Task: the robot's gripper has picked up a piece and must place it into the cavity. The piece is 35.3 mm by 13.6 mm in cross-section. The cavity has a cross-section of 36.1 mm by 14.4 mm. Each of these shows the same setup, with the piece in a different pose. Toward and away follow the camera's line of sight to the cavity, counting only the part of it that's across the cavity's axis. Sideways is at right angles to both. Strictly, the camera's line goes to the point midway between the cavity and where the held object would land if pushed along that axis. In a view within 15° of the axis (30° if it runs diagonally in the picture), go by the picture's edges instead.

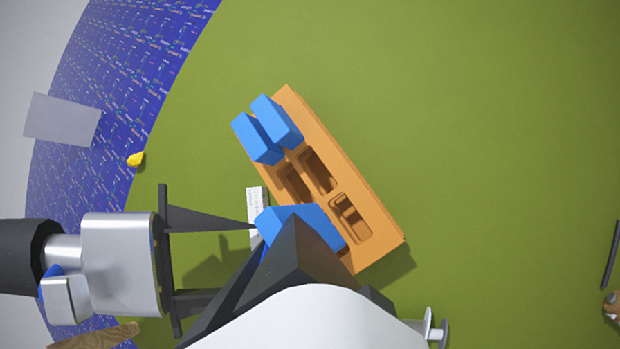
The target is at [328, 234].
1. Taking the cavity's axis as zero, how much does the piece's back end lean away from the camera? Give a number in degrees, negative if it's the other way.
+6

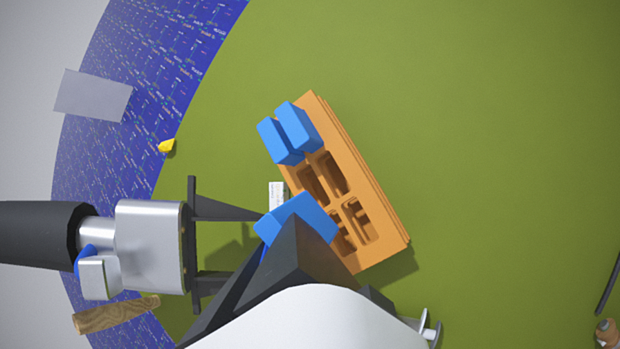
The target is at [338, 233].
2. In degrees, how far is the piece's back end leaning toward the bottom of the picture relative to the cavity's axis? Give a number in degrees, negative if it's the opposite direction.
+12
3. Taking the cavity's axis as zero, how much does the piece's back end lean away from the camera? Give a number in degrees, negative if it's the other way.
-3

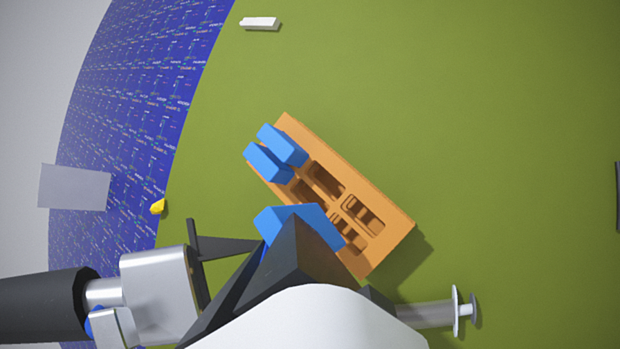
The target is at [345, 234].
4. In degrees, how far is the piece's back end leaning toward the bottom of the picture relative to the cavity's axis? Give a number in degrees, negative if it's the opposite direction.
+2
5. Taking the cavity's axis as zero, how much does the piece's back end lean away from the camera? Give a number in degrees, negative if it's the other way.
+4

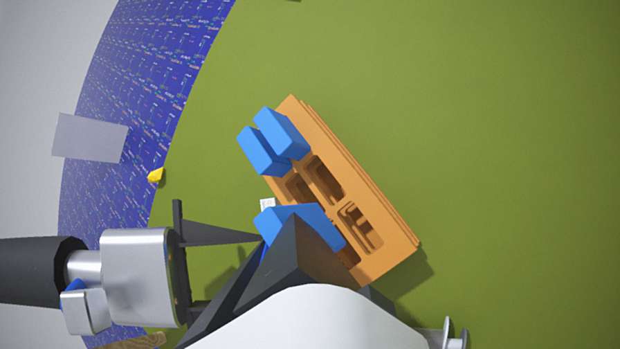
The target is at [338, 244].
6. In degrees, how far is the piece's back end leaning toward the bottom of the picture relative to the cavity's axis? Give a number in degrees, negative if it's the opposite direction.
0
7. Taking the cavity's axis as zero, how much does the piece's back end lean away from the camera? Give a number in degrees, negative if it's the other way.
0
